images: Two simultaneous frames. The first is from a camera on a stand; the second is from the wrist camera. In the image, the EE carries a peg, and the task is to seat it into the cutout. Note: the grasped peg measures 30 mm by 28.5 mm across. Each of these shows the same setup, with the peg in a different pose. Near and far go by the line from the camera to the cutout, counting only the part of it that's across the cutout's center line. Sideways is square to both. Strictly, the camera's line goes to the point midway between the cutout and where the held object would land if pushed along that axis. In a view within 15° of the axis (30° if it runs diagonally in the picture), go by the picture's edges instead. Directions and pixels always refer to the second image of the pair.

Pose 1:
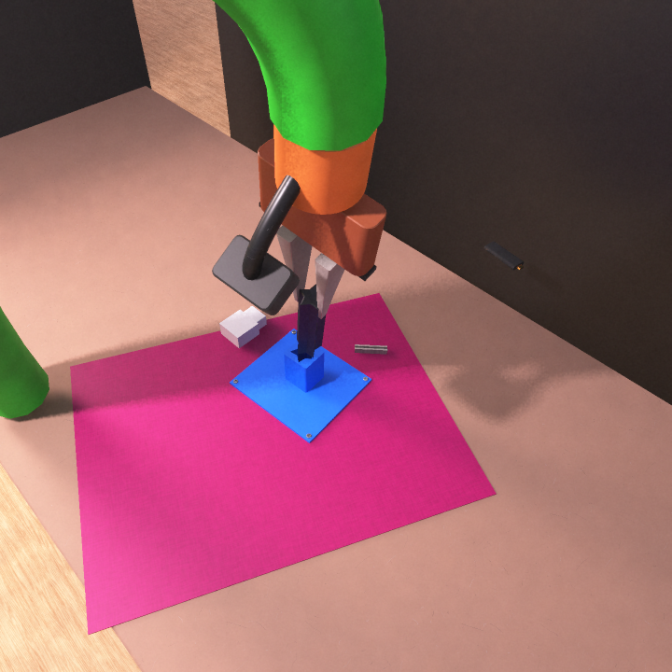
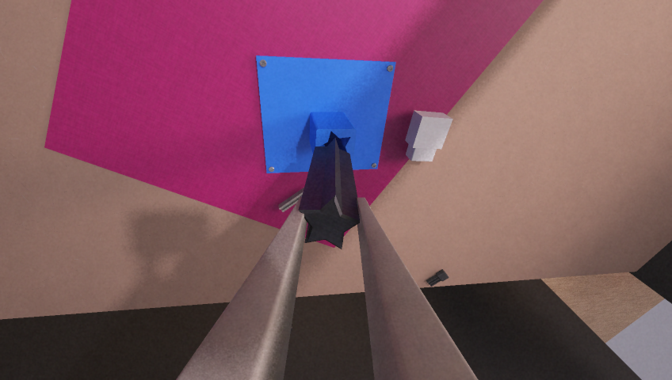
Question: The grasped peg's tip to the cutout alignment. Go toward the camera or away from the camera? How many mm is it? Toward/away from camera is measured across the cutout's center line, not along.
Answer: away, 2.6 mm
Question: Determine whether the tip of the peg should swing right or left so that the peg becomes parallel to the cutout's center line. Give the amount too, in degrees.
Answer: left, 7 degrees
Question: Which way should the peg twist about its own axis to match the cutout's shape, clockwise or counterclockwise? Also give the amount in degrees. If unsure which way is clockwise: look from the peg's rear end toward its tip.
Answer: counterclockwise, 27 degrees
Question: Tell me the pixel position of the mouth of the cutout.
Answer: [335, 147]

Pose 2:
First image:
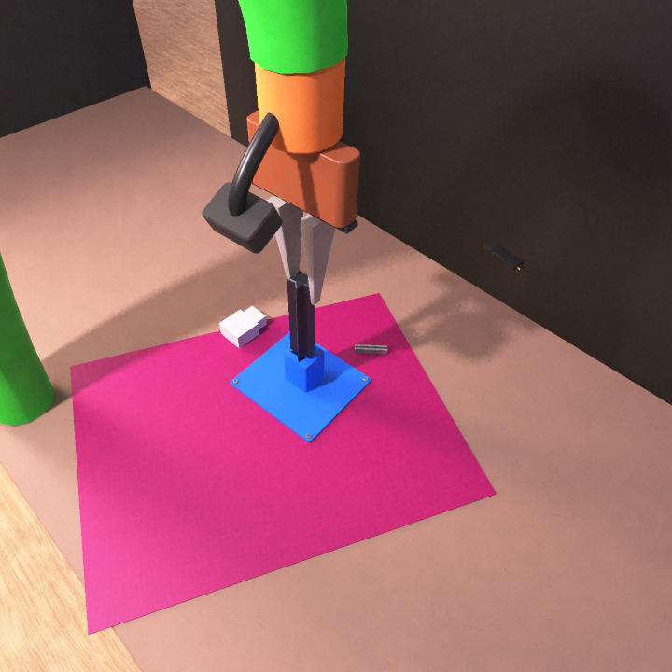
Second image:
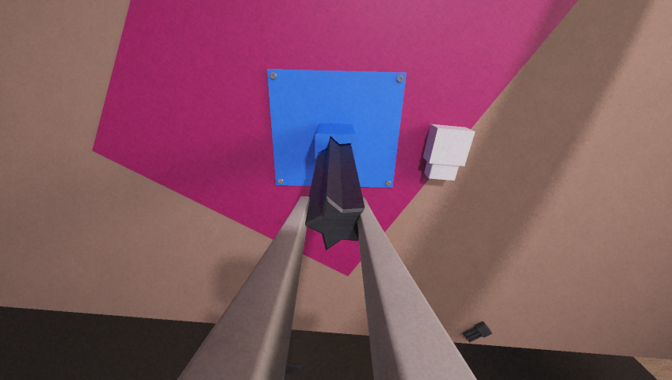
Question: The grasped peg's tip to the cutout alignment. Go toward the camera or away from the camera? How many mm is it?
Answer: 0.0 mm
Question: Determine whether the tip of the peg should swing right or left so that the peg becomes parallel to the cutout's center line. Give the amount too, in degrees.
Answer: 0 degrees
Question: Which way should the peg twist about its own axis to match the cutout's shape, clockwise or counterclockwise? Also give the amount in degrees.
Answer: 0 degrees
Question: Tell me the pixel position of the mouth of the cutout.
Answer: [335, 153]

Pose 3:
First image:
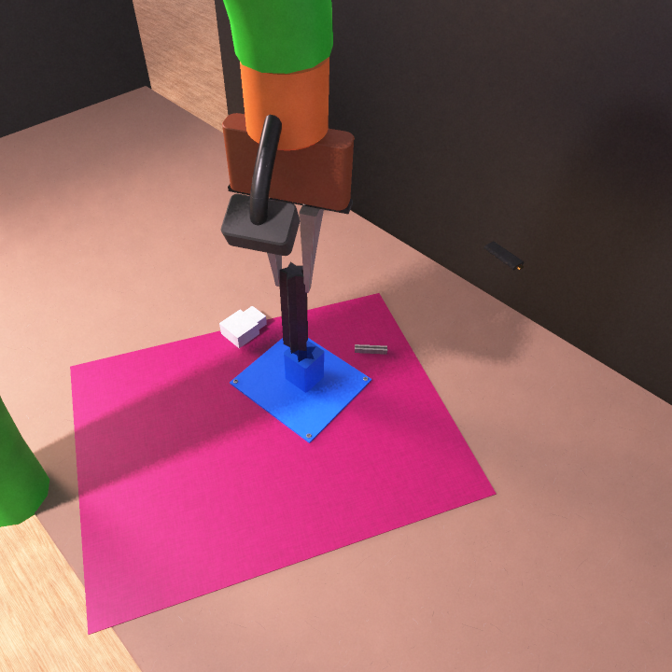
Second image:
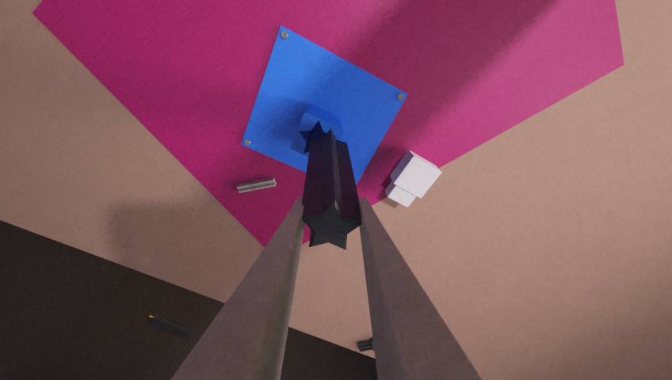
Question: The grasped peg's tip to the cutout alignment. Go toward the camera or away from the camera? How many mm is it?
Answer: toward, 3.0 mm
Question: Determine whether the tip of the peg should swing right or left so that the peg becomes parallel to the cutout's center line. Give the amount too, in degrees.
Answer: right, 1 degree
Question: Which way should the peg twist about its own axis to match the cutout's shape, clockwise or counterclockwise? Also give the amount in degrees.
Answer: 0 degrees
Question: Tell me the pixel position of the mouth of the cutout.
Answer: [316, 139]

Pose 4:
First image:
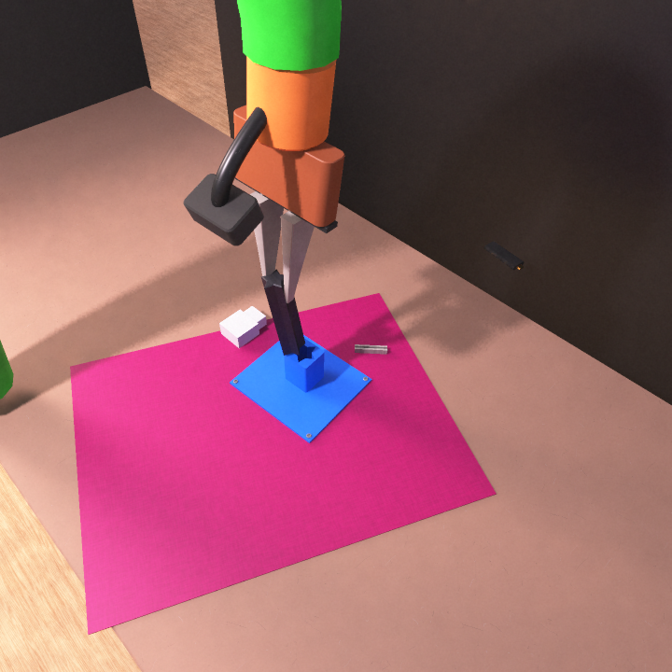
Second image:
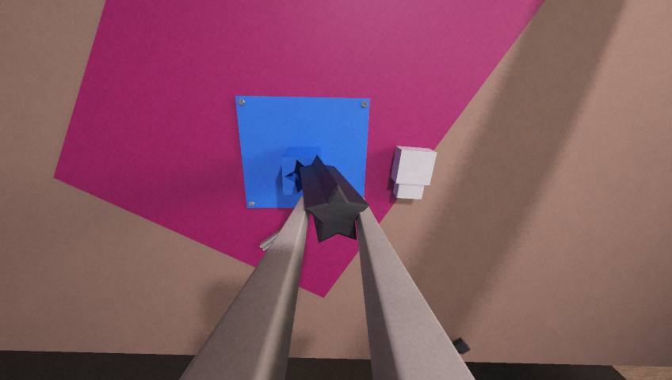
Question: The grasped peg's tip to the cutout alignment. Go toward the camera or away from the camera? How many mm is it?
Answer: away, 6.7 mm
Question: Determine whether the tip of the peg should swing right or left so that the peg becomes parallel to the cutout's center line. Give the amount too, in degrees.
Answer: right, 4 degrees
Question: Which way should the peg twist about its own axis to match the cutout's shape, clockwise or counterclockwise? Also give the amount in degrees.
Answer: counterclockwise, 17 degrees
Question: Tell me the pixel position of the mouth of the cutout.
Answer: [302, 176]

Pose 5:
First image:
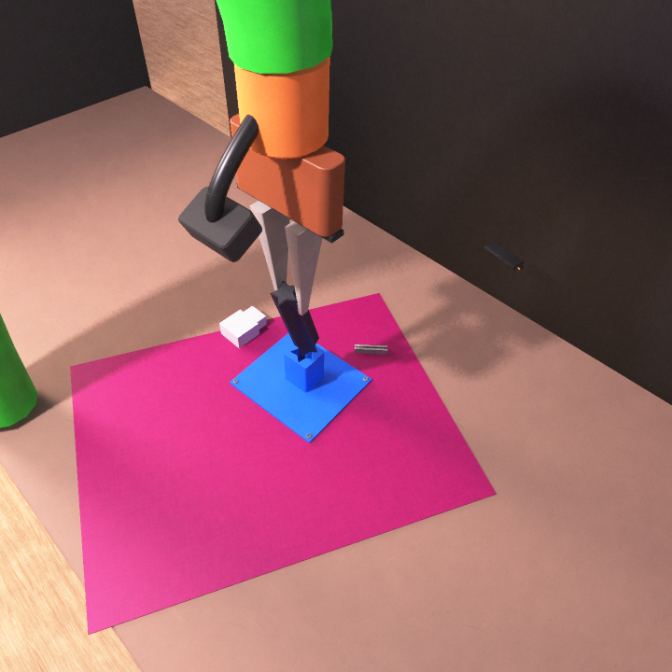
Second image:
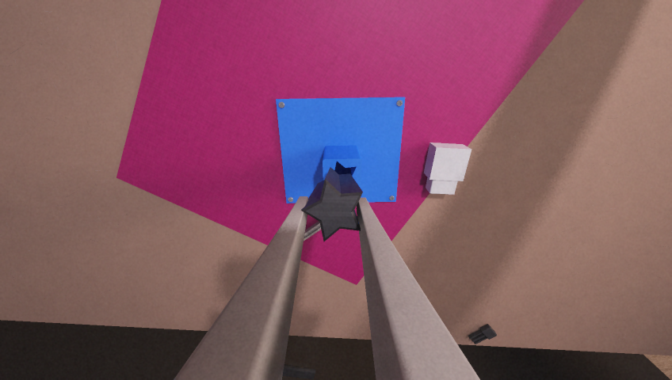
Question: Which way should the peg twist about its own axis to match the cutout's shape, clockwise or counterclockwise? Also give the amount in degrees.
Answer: counterclockwise, 2 degrees
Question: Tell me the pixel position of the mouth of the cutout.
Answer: [342, 176]

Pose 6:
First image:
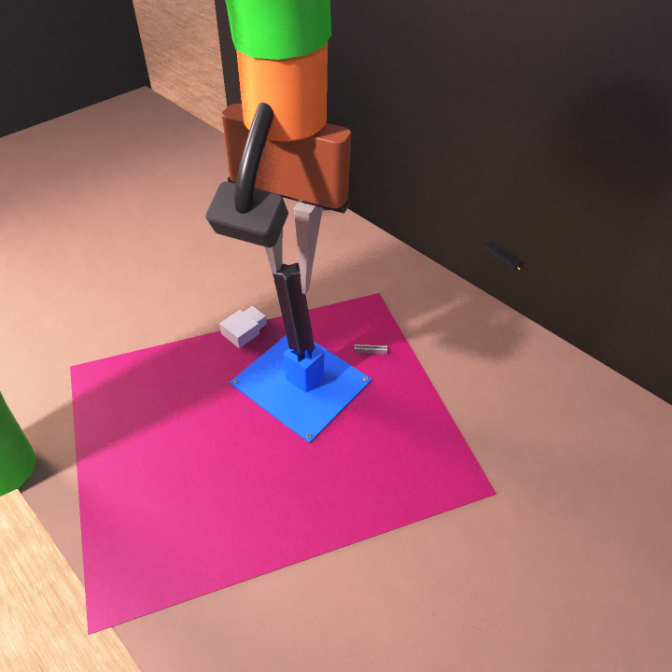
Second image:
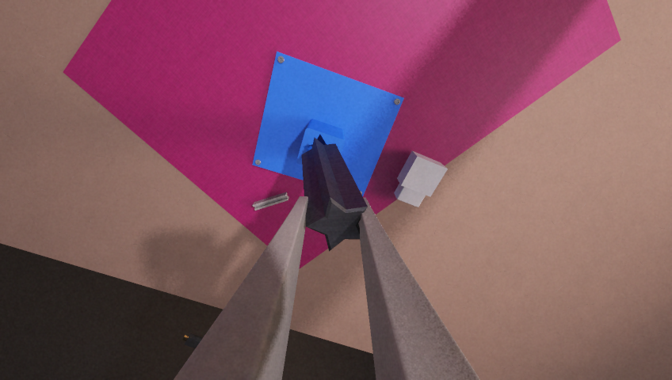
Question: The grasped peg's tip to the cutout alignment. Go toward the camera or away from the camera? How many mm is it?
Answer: away, 2.0 mm
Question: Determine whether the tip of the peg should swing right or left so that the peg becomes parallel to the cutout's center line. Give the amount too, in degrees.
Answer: right, 8 degrees
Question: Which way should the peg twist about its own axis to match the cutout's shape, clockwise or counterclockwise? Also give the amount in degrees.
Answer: clockwise, 17 degrees
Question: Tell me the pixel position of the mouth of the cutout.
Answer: [320, 152]
